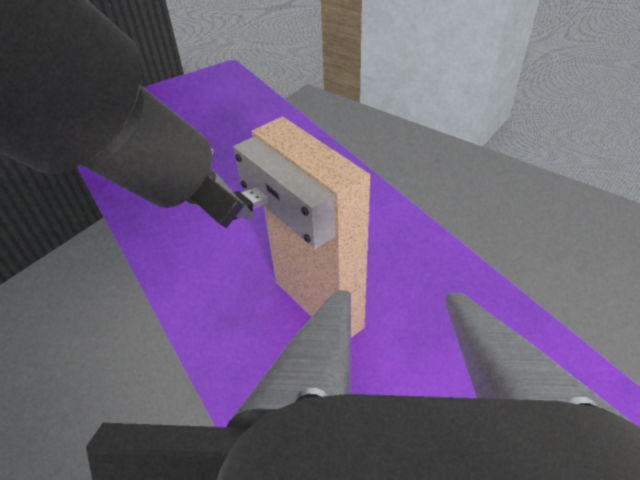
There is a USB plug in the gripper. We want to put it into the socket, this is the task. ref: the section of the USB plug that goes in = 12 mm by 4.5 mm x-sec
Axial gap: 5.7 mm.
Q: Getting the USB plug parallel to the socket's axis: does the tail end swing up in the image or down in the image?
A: down
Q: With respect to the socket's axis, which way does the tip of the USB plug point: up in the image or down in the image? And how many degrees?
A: 6° down
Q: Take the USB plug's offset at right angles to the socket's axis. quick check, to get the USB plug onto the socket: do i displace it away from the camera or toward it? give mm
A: toward the camera, 3 mm
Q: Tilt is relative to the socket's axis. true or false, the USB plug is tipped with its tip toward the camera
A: false
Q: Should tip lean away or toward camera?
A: toward
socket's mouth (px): [272, 191]
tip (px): [262, 195]
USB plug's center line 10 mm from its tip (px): [248, 200]
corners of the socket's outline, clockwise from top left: [266, 183], [278, 193], [279, 200], [267, 190]
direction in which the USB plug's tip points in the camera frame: [0.72, -0.36, 0.60]
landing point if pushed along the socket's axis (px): [269, 190]
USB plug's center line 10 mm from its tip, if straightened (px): [247, 202]
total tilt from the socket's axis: 12°
